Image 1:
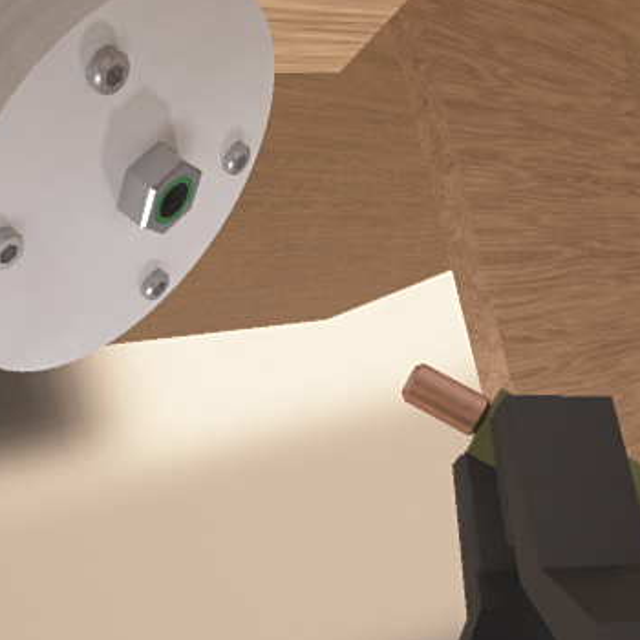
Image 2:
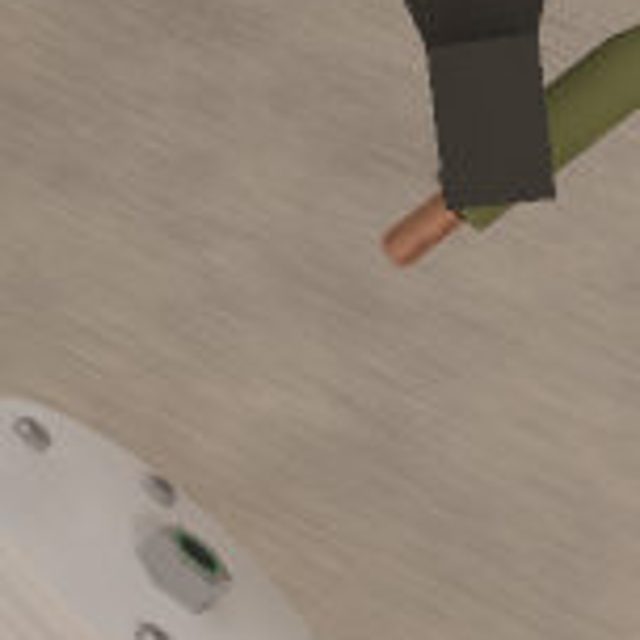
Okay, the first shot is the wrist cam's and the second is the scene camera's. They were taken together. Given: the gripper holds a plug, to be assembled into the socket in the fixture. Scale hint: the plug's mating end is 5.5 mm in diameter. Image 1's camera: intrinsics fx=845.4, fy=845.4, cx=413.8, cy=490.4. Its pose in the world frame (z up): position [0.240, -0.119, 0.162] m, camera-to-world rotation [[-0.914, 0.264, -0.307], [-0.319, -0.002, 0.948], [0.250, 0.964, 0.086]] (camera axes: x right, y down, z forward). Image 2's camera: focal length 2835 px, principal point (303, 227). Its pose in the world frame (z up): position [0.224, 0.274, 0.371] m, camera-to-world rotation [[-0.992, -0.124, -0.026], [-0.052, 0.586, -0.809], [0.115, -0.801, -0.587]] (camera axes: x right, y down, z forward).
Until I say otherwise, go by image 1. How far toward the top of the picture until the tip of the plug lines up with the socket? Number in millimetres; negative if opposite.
-0.3
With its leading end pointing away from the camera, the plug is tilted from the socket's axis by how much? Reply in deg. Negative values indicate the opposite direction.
-5
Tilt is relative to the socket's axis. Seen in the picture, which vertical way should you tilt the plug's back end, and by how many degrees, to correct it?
Down, 9°
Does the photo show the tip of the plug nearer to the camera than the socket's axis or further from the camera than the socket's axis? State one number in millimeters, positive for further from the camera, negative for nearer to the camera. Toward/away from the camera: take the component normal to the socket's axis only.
-10.7
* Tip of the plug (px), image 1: (408, 378)
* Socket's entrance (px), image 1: (173, 200)
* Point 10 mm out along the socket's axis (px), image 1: (228, 242)
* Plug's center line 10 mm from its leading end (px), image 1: (477, 416)
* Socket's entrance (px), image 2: (197, 553)
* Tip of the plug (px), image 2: (390, 255)
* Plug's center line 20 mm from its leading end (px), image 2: (513, 159)
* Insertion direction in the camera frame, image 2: [-0.64, 0.74, 0.20]
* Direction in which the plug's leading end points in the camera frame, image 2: [-0.77, 0.61, 0.17]
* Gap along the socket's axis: 43.8 mm
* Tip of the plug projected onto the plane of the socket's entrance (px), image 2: (171, 503)
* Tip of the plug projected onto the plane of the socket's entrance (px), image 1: (143, 174)
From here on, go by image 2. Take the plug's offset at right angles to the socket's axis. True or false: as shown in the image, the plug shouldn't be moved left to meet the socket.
True
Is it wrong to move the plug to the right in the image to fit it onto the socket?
No
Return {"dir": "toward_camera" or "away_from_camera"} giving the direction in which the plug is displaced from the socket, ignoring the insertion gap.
{"dir": "away_from_camera"}
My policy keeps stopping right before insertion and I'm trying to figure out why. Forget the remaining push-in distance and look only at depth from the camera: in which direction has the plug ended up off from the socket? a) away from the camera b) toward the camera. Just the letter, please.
a
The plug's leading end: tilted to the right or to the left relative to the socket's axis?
Left
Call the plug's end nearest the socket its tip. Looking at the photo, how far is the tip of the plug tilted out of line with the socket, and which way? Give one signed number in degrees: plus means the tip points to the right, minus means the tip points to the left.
-10°
